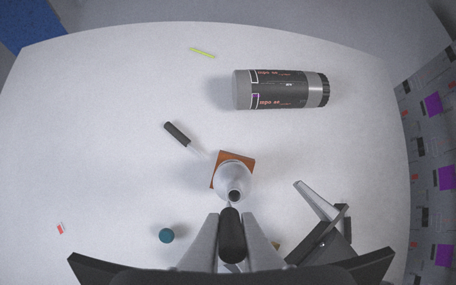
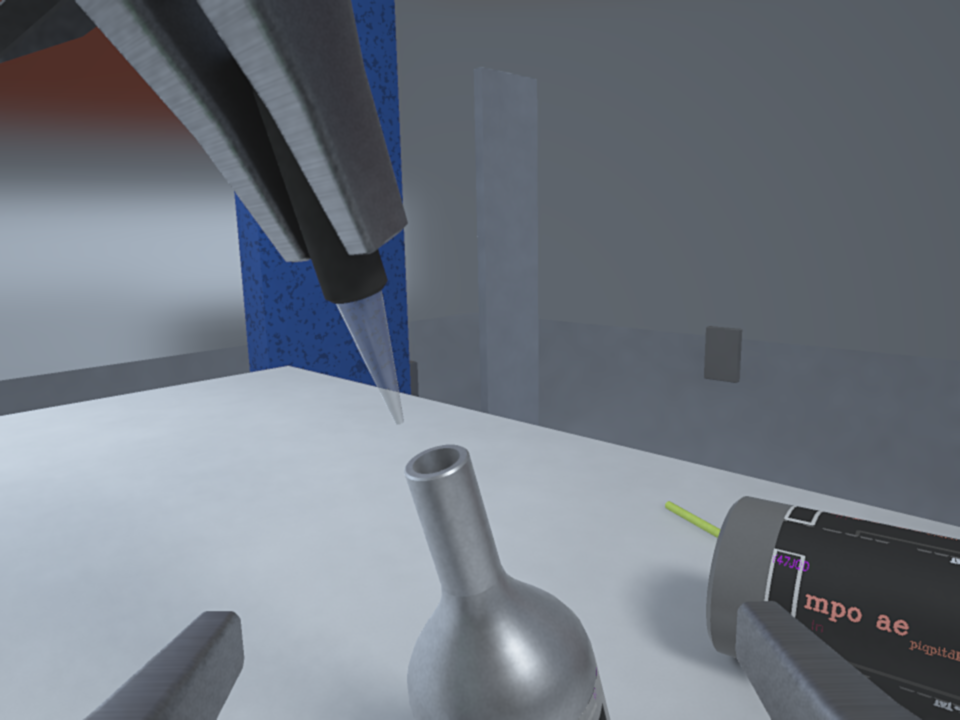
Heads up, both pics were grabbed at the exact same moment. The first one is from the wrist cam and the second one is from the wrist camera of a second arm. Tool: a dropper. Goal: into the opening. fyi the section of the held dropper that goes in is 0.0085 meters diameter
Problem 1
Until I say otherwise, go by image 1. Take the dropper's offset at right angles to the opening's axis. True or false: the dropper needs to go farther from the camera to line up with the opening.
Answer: False

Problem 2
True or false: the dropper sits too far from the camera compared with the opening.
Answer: True

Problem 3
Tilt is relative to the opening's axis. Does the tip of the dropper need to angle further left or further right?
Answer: Further right

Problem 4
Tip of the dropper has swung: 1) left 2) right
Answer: 1

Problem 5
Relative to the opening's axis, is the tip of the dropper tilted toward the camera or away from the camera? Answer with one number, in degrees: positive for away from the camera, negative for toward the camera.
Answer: -2

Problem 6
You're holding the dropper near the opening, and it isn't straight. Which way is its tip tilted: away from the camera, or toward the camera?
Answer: toward
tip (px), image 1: [228, 201]
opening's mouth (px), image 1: [234, 195]
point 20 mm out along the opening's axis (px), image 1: [235, 203]
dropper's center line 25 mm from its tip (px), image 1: [229, 214]
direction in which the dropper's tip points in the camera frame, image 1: [-0.02, -0.02, 1.00]
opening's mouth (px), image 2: [436, 460]
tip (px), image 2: [399, 422]
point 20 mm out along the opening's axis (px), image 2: [407, 367]
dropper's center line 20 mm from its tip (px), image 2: [368, 327]
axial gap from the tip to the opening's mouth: 9 mm
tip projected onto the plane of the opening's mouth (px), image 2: [412, 462]
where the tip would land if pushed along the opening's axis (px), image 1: [228, 198]
